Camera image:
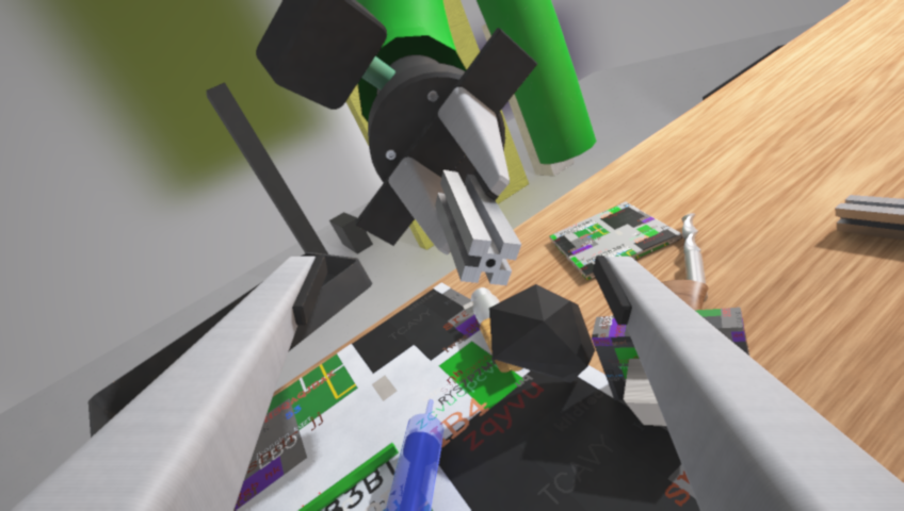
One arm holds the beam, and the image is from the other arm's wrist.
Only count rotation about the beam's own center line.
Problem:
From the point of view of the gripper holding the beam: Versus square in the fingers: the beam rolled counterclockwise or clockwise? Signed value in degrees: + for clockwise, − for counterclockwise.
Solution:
25
